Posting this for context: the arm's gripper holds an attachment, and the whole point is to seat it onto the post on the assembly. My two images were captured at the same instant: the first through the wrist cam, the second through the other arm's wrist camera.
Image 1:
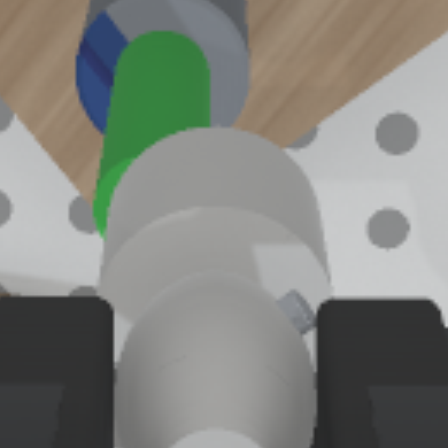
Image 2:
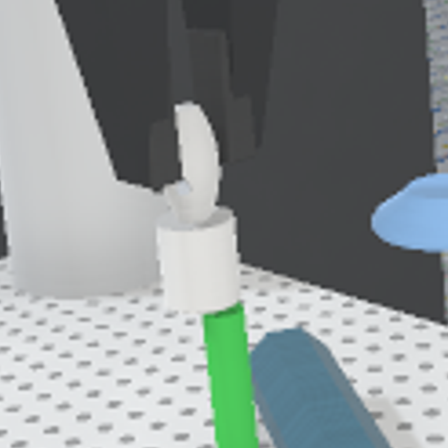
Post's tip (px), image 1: [151, 210]
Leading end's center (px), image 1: [214, 227]
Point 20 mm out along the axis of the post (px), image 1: [143, 308]
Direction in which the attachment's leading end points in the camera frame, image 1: [0.00, -0.38, 0.93]
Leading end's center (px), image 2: [203, 300]
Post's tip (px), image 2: [222, 308]
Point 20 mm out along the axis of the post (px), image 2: [213, 219]
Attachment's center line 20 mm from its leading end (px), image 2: [193, 208]
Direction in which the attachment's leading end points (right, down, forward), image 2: [0.10, 0.97, 0.21]
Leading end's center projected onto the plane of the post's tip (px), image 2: [205, 316]
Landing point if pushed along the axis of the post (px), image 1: [214, 212]

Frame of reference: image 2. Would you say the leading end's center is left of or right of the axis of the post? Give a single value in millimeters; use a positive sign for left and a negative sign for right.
3.8

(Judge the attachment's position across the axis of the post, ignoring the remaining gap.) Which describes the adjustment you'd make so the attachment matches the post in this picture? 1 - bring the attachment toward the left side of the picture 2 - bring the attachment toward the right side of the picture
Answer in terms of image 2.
2

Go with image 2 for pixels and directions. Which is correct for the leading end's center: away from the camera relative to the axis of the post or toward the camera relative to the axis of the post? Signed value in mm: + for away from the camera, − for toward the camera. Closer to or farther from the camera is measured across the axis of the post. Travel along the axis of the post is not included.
-3.0

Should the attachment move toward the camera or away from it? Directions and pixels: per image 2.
away

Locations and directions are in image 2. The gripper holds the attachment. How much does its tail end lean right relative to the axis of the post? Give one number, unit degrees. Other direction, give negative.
0
